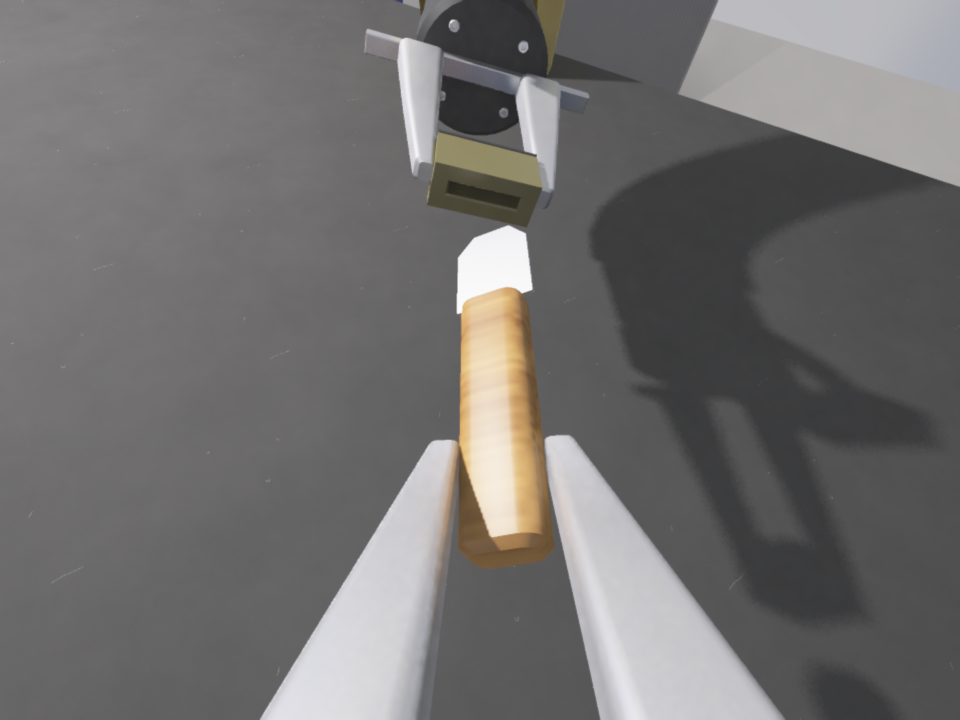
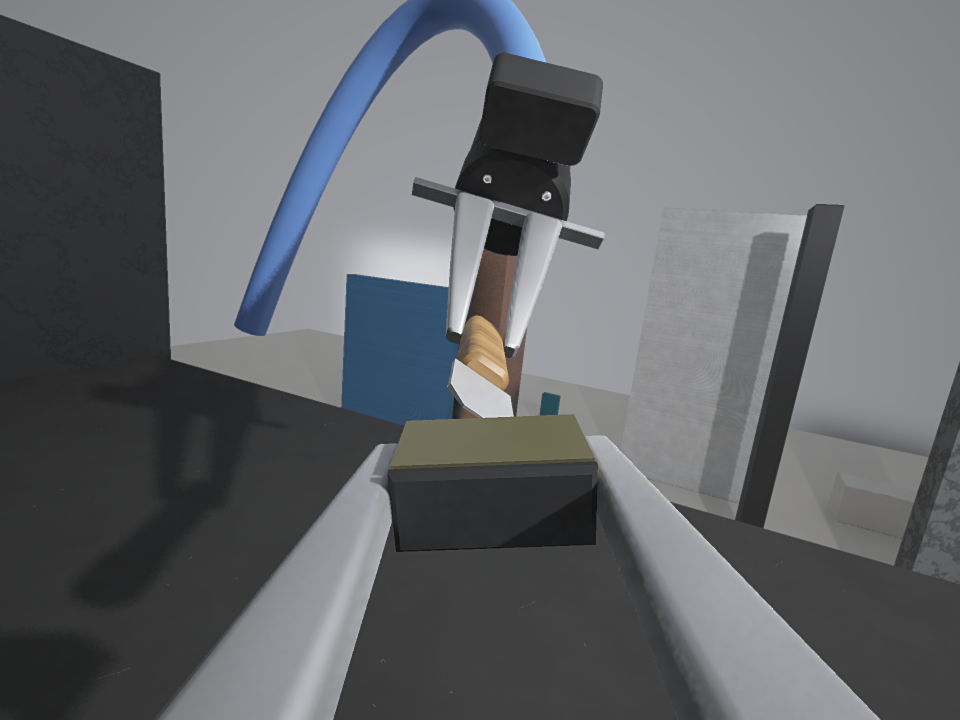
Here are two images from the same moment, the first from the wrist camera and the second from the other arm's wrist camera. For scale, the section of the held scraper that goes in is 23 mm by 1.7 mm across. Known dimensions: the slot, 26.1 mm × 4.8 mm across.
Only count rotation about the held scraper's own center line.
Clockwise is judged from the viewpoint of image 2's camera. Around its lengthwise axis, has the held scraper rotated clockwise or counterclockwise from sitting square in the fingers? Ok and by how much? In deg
clockwise, 20°
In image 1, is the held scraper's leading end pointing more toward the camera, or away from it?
away
